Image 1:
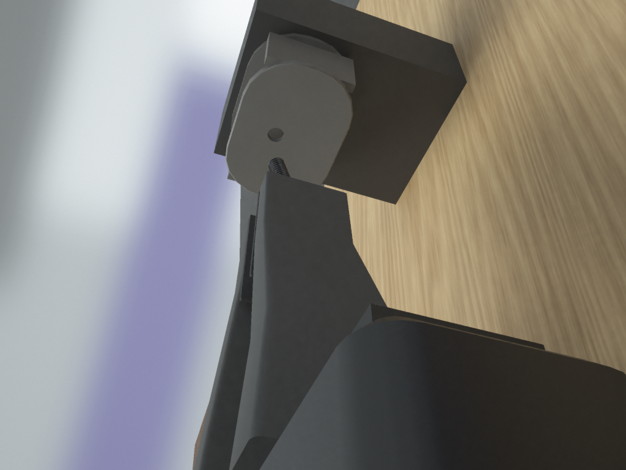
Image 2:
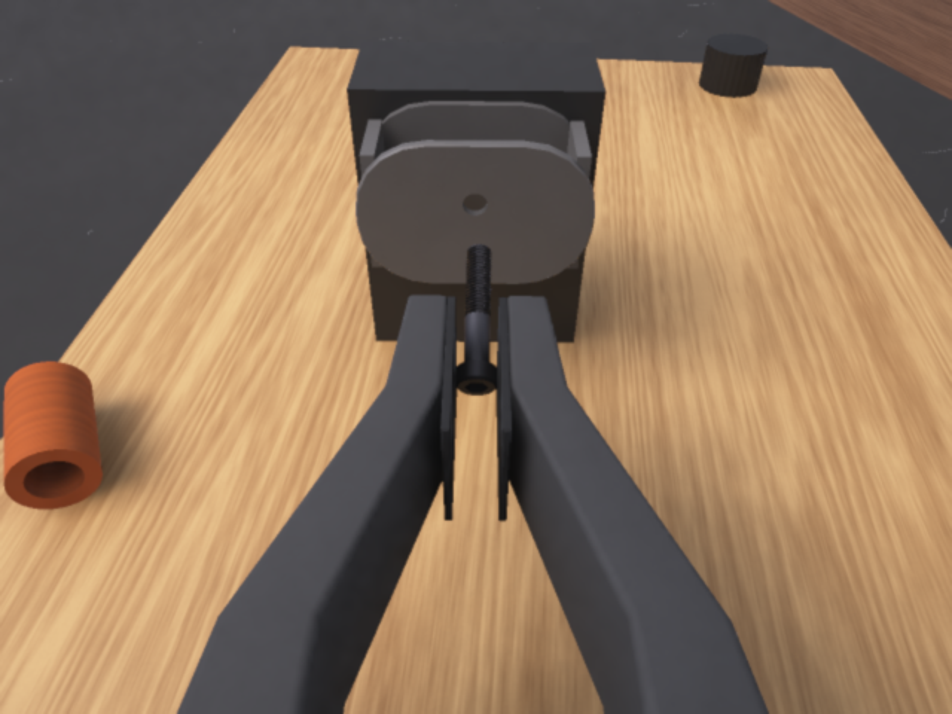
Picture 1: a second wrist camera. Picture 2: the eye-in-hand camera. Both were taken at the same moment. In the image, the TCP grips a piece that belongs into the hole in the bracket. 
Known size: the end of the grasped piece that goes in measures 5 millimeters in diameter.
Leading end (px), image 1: [275, 163]
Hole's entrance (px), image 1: [275, 134]
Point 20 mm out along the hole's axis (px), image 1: [272, 172]
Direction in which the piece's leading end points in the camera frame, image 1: [-0.30, -0.73, 0.62]
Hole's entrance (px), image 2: [475, 204]
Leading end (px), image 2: [479, 251]
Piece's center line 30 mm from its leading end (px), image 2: [476, 387]
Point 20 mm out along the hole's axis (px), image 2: [474, 259]
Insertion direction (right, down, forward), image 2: [0.01, -0.68, 0.73]
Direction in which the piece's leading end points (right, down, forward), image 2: [0.02, -0.88, 0.47]
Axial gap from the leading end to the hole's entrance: 16.5 mm
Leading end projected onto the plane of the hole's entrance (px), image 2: [479, 206]
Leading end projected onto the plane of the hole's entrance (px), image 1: [278, 133]

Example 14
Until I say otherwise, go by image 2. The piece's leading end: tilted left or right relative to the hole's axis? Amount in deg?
Right, 0.6 degrees

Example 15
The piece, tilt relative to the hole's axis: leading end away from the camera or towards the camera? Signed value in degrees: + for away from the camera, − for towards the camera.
-18.9

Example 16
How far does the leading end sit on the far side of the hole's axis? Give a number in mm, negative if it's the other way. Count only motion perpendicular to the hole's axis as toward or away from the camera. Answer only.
0.5

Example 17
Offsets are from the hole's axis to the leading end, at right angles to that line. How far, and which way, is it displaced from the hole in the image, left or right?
0.9 mm right

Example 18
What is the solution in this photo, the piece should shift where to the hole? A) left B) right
A
